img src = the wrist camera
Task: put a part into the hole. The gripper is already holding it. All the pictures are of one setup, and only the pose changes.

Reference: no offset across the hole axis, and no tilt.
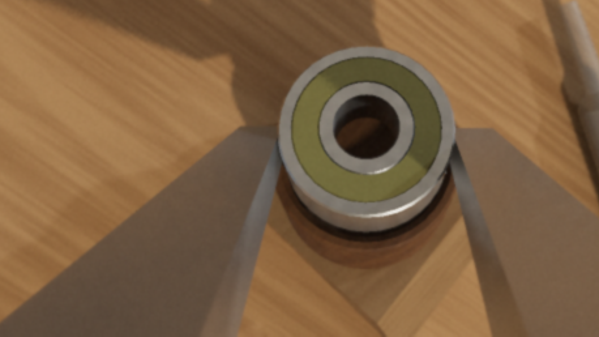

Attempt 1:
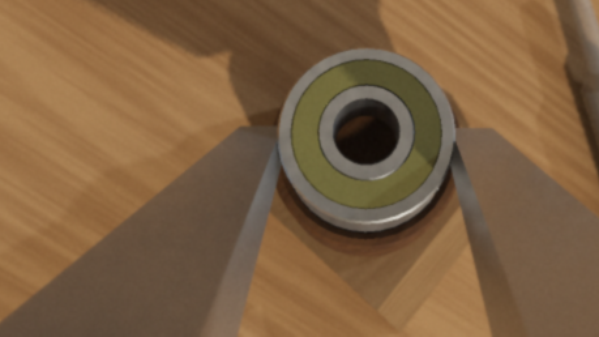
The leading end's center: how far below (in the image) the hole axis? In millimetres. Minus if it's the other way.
0.0
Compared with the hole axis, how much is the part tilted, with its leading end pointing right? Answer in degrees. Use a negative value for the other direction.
0
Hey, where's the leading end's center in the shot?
[366, 146]
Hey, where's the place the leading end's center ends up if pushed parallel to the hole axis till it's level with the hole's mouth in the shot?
[366, 147]
